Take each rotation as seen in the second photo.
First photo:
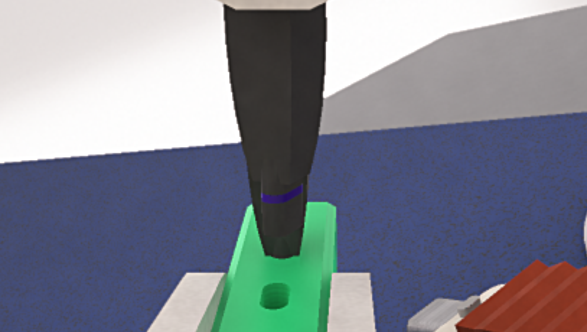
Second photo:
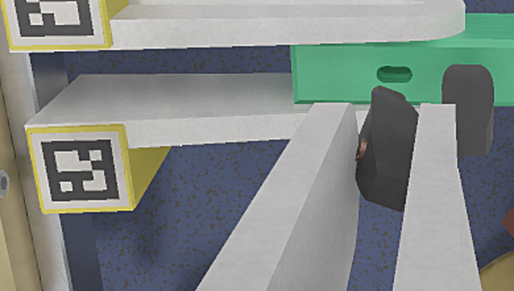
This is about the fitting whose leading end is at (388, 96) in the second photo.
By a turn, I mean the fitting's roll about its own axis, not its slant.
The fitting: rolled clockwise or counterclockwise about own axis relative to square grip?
Clockwise
